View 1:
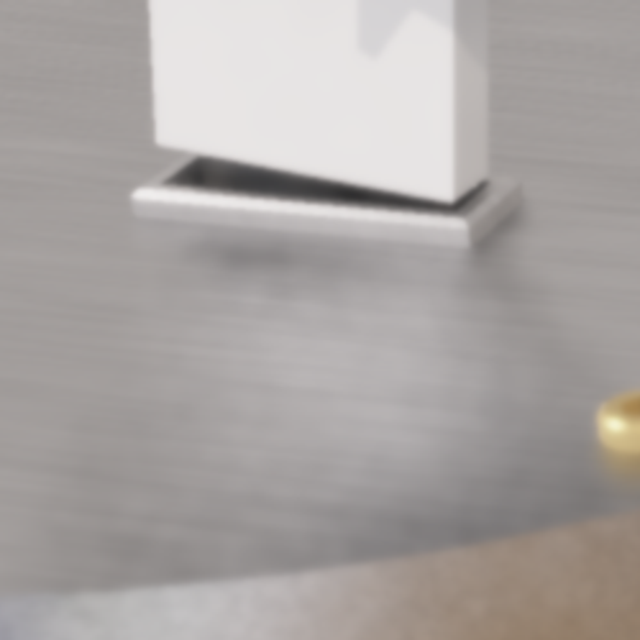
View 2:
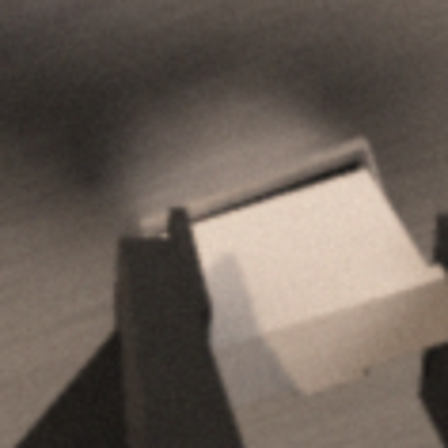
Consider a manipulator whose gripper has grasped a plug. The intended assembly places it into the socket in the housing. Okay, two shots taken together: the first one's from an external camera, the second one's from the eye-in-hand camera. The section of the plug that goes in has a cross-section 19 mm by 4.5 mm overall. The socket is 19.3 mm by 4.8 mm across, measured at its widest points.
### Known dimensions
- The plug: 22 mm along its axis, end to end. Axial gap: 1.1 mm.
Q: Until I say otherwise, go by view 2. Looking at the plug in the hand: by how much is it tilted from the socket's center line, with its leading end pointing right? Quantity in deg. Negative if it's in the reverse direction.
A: 4
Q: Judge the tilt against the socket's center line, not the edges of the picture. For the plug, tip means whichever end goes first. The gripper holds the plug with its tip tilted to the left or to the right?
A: The tip is tilted to the right.
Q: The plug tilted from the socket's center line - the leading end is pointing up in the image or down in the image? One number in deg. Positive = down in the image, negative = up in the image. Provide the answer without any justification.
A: -5
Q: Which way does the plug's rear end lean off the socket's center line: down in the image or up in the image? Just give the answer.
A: Down
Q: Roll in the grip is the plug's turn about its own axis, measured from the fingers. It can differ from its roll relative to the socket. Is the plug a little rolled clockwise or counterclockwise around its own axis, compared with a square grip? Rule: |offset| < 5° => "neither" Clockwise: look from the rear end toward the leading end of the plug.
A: Counterclockwise
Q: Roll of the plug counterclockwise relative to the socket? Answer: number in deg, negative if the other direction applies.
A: 0
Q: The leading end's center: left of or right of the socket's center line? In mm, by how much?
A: 0.0 mm
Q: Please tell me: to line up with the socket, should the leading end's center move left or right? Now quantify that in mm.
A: 0.0 mm
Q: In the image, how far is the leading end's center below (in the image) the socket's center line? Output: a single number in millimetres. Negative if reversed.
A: 0.0
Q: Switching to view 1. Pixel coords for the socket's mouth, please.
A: (324, 183)
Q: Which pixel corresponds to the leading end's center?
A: (321, 164)
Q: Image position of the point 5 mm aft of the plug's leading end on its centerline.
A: (319, 80)
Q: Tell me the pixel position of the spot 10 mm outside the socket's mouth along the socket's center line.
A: (300, 14)
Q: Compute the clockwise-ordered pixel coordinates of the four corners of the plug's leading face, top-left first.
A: (156, 148), (195, 125), (487, 181), (453, 206)
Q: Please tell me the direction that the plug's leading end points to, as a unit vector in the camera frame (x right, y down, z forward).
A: [-0.06, 0.84, 0.53]
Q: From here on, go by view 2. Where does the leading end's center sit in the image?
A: (269, 222)
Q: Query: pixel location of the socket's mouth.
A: (266, 219)
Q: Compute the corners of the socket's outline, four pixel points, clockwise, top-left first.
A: (156, 232), (359, 158), (374, 206), (173, 279)
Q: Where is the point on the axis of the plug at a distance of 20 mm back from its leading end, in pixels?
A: (312, 331)
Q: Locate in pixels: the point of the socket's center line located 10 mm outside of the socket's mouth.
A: (294, 258)
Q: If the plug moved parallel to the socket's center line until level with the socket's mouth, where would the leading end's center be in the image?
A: (266, 218)
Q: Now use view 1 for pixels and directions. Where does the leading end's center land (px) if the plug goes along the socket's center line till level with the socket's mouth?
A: (324, 183)
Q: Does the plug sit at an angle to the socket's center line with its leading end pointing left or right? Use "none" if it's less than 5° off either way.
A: Left
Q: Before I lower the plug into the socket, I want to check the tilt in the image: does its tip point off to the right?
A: No
